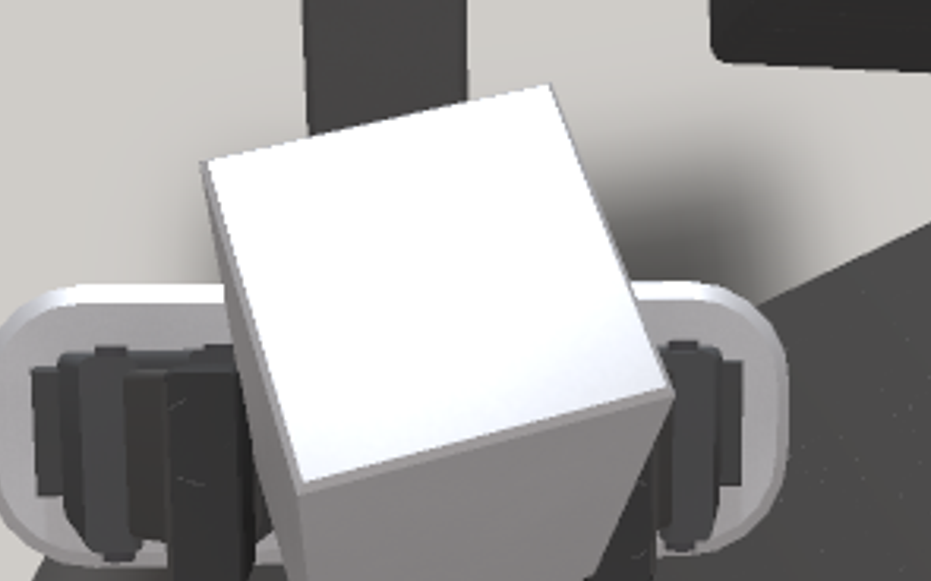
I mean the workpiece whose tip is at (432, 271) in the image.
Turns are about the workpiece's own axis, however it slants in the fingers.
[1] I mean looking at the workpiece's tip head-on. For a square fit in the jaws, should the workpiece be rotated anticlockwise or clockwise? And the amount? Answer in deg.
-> 15 degrees clockwise
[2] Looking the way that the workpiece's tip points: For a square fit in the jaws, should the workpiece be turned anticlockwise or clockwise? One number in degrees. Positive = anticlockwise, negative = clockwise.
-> +15
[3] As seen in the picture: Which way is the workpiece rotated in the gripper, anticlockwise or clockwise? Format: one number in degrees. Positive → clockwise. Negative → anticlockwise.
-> -15
